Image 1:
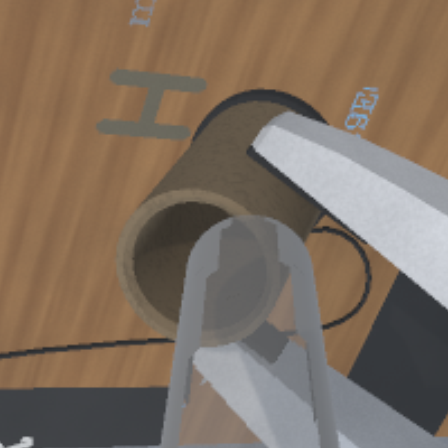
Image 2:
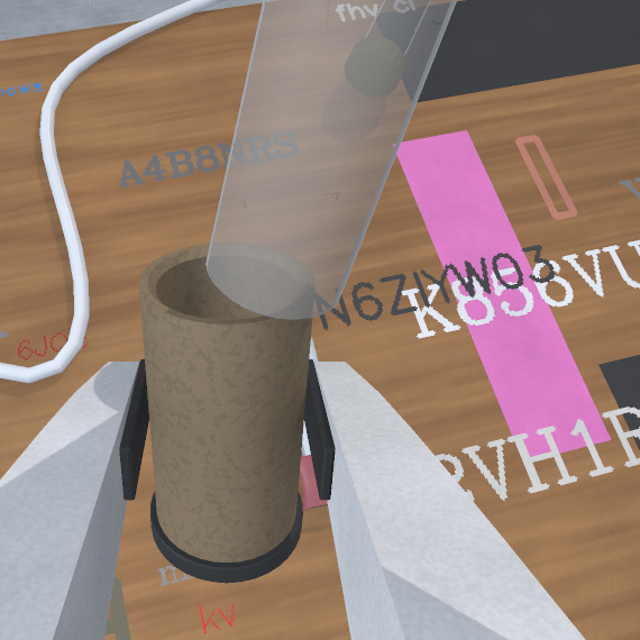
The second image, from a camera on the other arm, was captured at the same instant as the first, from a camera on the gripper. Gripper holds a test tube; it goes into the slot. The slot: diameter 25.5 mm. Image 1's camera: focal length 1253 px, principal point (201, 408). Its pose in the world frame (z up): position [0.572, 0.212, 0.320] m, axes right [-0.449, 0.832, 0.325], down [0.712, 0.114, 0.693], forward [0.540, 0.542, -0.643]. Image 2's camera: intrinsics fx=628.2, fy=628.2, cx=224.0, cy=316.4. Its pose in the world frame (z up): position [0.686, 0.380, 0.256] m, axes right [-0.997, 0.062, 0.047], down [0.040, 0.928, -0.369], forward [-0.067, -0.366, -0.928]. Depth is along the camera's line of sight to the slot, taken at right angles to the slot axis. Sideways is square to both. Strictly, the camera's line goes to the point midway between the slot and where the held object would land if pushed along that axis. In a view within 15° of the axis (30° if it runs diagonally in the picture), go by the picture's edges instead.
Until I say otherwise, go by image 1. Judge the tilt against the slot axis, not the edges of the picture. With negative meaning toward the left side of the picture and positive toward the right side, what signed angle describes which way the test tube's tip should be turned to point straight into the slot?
+8.3°
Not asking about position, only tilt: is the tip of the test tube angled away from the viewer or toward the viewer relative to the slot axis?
away
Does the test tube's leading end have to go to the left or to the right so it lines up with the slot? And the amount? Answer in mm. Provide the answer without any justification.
8.5 mm left
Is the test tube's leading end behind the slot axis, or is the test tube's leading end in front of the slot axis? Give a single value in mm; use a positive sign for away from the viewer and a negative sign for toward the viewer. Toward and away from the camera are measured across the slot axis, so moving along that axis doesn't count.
-6.8
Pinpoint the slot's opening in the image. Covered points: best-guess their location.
(196, 270)
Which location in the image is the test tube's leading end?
(249, 274)
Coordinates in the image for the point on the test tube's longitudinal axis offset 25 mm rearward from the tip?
(249, 323)
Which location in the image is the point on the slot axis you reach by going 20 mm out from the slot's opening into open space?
(167, 316)
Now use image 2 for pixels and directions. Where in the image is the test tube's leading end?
(272, 279)
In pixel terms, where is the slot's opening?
(227, 278)
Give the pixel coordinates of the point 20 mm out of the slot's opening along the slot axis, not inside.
(227, 168)
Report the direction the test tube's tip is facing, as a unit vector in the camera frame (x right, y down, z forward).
[-0.20, 0.77, 0.61]
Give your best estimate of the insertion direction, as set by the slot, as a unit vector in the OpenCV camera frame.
[0.00, 0.86, 0.51]
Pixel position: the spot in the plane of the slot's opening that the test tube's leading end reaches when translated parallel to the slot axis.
(271, 300)
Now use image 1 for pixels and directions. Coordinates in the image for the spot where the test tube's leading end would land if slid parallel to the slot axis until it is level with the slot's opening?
(254, 266)
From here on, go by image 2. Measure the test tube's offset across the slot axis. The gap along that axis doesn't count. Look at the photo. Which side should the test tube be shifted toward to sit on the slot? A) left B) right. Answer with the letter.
A
